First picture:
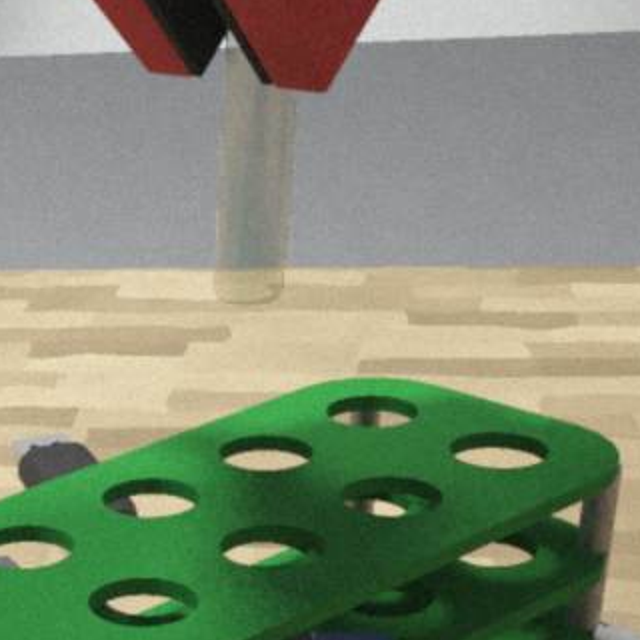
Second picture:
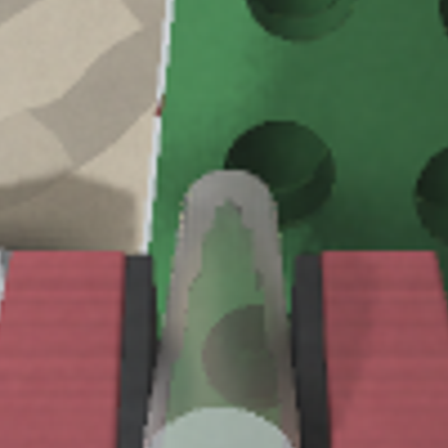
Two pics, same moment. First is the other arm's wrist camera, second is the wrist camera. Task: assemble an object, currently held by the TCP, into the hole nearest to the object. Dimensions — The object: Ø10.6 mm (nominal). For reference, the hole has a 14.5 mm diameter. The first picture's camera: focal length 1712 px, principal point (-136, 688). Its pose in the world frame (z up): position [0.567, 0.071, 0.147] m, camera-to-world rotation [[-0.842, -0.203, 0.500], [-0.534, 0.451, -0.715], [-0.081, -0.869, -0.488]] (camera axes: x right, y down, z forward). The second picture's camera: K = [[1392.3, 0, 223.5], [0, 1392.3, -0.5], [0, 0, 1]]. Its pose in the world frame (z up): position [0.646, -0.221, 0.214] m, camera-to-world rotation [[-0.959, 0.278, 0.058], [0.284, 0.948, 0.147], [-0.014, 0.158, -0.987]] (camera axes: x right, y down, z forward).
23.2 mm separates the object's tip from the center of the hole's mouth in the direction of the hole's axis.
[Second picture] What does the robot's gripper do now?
Tilt the object's rear end 2.7 degrees further from the camera, pivoting on its tip. Shift the object 6.0 mm to the right and 2.5 mm further from the camera. Then guide it straight in.
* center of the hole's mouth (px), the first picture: (265, 452)
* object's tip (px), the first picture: (248, 296)
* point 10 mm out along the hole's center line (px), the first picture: (268, 391)
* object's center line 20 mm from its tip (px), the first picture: (256, 162)
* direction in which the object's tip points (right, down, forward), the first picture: [0.04, 0.88, 0.46]
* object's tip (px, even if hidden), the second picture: (229, 213)
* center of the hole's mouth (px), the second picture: (279, 175)
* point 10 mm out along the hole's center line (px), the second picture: (281, 199)
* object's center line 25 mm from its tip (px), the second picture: (226, 285)
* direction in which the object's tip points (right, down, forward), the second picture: [0.01, -0.11, 0.99]
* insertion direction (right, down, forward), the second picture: [0.01, -0.16, 0.99]
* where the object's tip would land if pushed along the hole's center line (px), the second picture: (231, 157)
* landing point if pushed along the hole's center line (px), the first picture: (243, 438)
